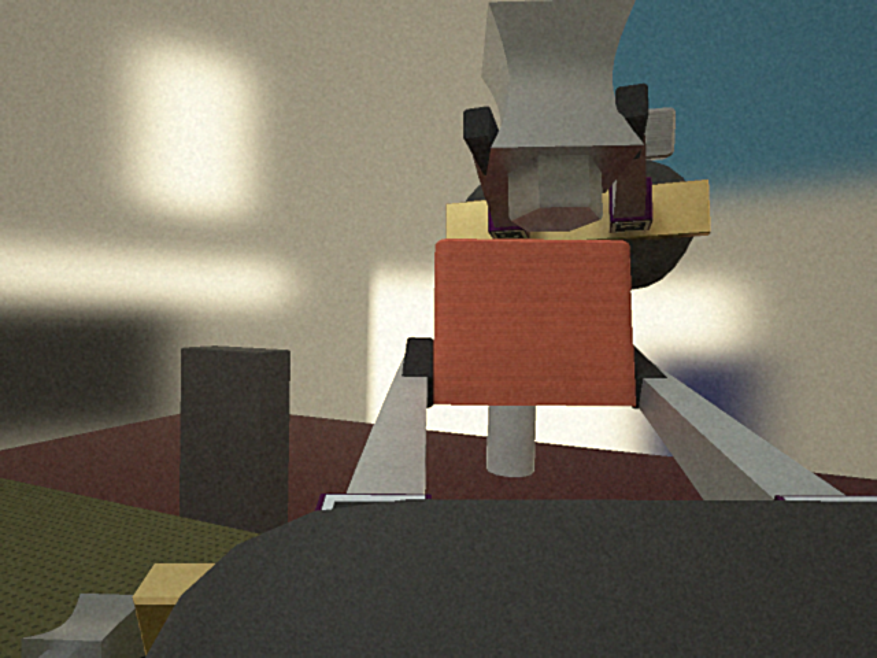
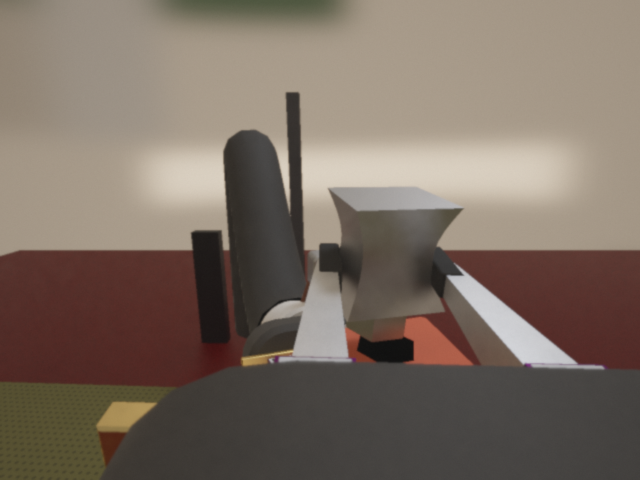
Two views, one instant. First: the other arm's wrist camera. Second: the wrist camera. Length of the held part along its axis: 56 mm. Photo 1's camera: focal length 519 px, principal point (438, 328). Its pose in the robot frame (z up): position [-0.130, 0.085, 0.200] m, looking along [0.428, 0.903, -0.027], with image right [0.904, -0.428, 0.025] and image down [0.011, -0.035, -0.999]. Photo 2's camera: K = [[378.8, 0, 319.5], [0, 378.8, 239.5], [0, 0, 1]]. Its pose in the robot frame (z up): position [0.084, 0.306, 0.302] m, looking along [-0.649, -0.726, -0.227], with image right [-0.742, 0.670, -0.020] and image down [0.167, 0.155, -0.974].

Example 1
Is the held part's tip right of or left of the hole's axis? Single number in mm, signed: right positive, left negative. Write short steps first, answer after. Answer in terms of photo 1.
Leading end at (556, 220), hole at (538, 256)
Gap along the axis ≈ 10.5 mm
Pushed straight in, it lands at (556, 255)
Its miss has a component of 18.6 px right
Scale that way ≈ 3.48 px/mm
Offset = 18.6 / 3.48 = 5.3 mm
Answer: 5.3

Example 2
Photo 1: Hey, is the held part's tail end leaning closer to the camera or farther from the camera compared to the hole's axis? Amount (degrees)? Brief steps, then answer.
Leading end at (556, 220)
50 mm back along its center line: (550, 61)
If it were straight, that would be at (552, 62)
The difference has a component of 1.6 px closer to the camera
At about 2.03 px/mm, that's 1.6 / 2.03 = 0.8 mm
Its tail end leans asin(0.8 / 50) = 1° that way, so its leading end points farther from the camera
Answer: 1 degree closer
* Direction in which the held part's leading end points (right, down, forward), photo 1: [0.01, 0.99, -0.11]
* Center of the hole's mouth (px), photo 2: (385, 345)
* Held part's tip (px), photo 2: (375, 324)
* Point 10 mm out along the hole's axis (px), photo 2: (388, 326)
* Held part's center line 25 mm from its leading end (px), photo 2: (382, 272)
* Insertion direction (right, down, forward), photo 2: [-0.04, 0.93, 0.36]
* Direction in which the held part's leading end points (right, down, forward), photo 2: [-0.05, 0.94, 0.34]
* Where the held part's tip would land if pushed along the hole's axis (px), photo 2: (373, 345)
